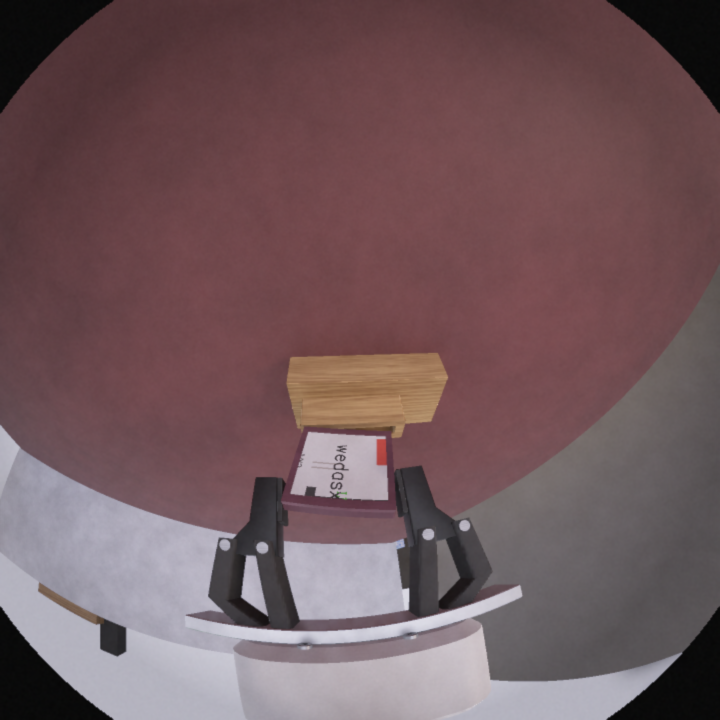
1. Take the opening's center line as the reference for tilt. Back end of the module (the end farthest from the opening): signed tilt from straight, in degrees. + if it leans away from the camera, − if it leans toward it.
-17°

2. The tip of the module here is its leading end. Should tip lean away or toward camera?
toward

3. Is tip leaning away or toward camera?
away

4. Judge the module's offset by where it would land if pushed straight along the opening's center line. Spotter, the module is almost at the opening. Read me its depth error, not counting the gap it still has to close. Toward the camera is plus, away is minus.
+6.2 mm

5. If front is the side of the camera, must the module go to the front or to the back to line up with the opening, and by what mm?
To the back, 6.2 mm.

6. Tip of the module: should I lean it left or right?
Left.

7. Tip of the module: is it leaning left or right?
Right.

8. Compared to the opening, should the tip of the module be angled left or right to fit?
Left.

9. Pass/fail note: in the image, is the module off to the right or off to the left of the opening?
Off to the left

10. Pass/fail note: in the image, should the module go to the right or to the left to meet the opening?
To the right
